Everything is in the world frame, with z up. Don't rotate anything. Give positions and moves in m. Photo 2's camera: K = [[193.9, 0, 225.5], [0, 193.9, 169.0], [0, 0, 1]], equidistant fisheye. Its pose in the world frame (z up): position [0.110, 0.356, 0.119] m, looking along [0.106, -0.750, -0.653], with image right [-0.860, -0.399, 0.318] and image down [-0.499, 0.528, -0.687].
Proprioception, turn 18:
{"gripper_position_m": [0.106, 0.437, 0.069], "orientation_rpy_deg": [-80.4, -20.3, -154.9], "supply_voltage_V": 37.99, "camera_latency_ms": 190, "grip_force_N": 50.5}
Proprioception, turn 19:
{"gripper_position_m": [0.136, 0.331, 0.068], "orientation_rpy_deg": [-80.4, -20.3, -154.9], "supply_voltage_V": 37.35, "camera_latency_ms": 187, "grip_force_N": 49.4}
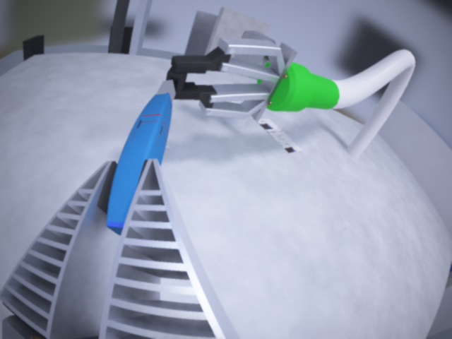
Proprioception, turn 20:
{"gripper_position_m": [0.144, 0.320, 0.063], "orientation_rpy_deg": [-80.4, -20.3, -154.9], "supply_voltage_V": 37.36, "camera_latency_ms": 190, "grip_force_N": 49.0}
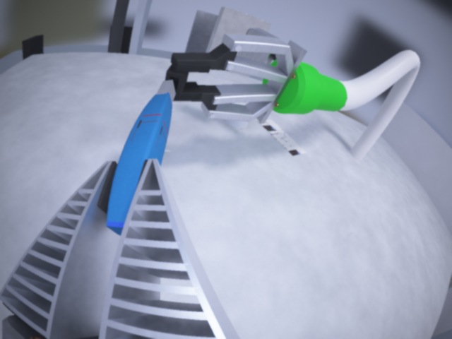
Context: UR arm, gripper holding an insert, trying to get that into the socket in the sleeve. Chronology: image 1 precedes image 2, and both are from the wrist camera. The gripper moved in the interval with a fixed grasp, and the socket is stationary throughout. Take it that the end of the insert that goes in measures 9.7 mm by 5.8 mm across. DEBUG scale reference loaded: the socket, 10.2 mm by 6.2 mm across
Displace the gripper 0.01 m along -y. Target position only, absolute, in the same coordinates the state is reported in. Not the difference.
[0.144, 0.310, 0.063]

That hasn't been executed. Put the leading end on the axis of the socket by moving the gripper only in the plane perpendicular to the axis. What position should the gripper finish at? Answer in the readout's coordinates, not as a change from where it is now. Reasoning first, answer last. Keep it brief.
Now at [0.144, 0.320, 0.063]
Move by [0.000, -0.001, -0.004]
x: 0.144 + 0.000 = 0.144
y: 0.320 - 0.001 = 0.319
z: 0.063 - 0.004 = 0.059
Answer: [0.144, 0.319, 0.059]
